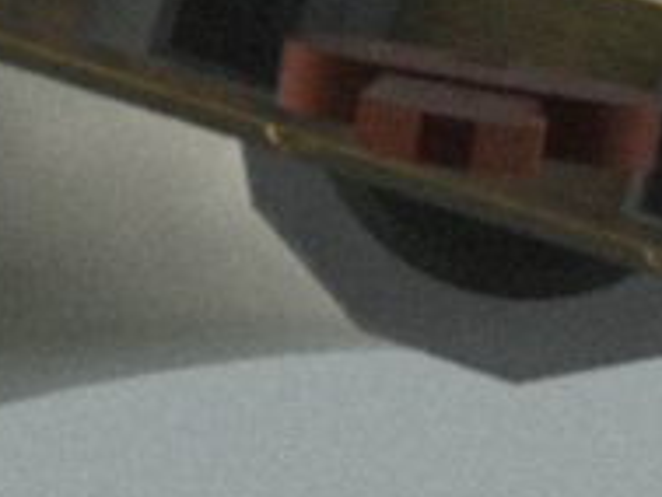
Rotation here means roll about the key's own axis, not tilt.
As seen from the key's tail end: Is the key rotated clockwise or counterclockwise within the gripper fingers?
Clockwise
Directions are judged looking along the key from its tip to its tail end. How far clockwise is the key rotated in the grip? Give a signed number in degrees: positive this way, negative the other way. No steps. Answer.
-8.1
